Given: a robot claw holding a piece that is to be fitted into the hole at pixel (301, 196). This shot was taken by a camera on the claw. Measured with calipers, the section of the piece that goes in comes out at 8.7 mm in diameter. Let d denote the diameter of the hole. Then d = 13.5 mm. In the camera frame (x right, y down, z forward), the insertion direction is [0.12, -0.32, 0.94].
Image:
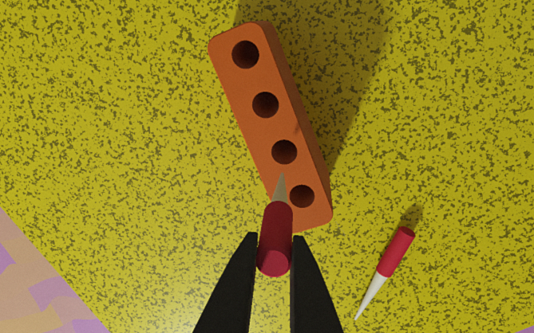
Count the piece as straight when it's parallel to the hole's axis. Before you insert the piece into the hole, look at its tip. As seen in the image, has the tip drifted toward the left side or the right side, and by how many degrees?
The left side, 2 degrees

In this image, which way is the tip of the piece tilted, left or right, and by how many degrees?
Left, 2 degrees

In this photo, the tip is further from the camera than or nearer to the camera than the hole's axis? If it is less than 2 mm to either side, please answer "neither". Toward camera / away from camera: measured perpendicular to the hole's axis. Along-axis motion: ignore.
Nearer

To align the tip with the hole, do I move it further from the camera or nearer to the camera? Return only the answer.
Further
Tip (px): (282, 174)
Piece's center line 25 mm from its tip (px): (280, 194)
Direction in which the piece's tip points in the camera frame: [0.08, -0.32, 0.94]
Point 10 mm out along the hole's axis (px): (301, 204)
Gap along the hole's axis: 11 mm
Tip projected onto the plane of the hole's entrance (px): (283, 166)
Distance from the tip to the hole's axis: 19 mm
